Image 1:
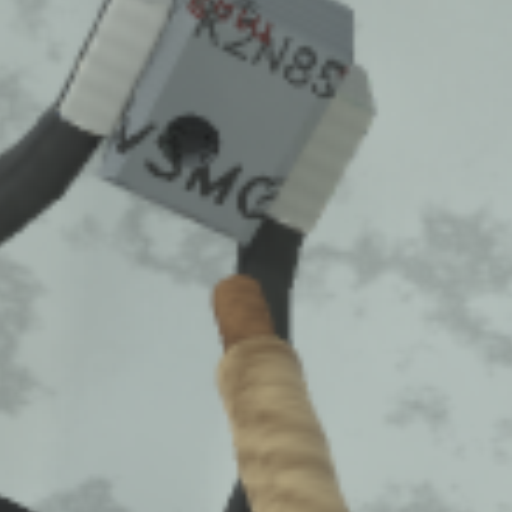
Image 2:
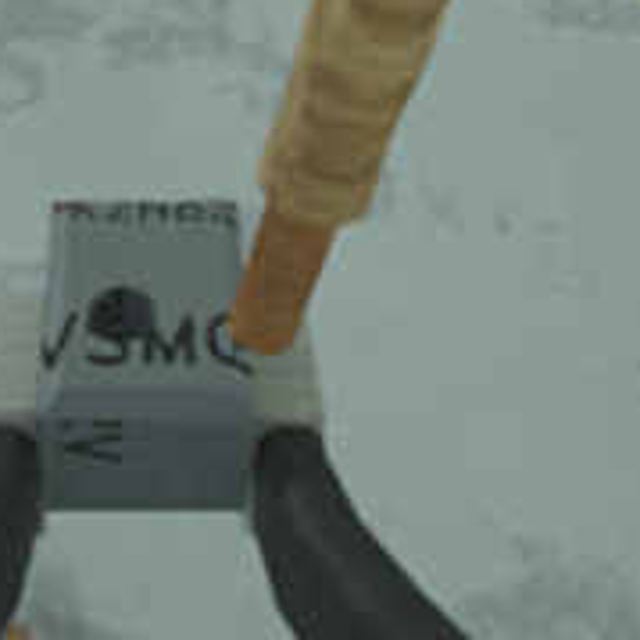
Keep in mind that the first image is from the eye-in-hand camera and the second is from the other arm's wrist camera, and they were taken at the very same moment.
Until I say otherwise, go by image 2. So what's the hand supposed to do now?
Tilt the grasped component's rear end 10 degrees left and 7 degrees closer to the camera, pivoting on its leading end. Move the grasped component 11 mm left and 8 mm farther from the camera. Then push it straight in.
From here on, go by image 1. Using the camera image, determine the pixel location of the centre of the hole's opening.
(191, 141)
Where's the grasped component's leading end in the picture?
(236, 296)
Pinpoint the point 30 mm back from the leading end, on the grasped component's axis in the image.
(286, 467)
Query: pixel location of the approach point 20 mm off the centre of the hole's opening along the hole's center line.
(171, 235)
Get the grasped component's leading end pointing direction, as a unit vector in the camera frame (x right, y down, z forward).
[-0.19, -0.52, 0.83]
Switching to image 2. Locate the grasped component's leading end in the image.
(260, 330)
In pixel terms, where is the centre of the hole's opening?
(122, 313)
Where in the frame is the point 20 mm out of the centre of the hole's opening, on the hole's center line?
(123, 149)
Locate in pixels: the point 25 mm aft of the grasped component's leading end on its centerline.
(355, 66)
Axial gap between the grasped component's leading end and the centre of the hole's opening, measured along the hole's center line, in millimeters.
10 mm
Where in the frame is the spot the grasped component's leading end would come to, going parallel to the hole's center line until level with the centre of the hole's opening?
(252, 403)
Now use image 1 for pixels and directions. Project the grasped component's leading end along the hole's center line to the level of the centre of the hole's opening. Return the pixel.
(242, 250)
